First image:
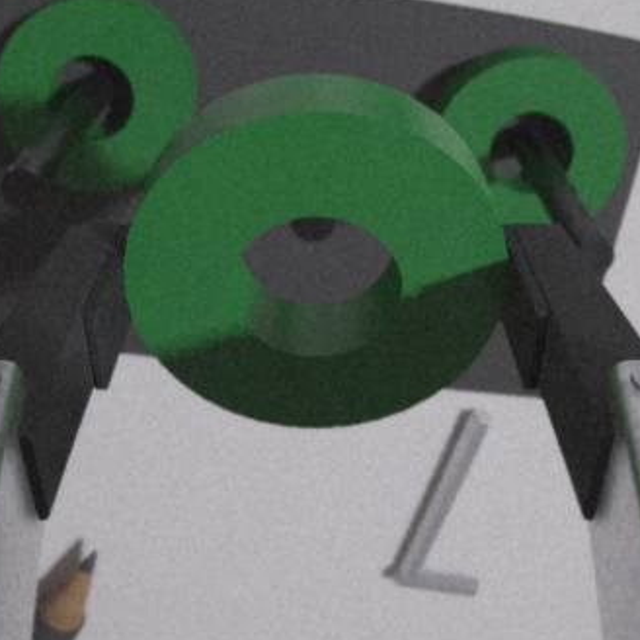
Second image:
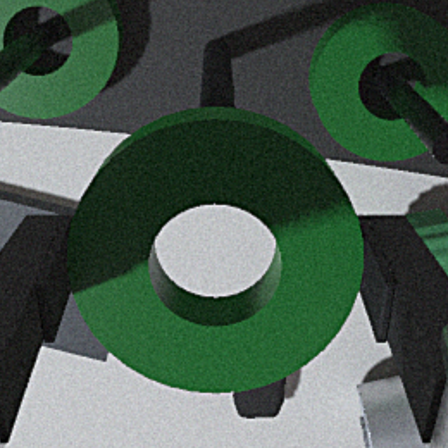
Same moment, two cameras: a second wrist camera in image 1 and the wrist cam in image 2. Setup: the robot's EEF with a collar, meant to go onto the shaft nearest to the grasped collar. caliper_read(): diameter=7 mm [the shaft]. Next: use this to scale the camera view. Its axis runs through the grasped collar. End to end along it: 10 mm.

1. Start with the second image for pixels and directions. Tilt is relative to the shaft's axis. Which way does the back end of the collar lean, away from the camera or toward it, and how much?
Toward the camera, 6 degrees.
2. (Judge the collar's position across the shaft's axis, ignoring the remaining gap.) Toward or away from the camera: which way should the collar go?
Toward the camera
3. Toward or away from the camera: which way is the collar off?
Away from the camera
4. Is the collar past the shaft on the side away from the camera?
Yes
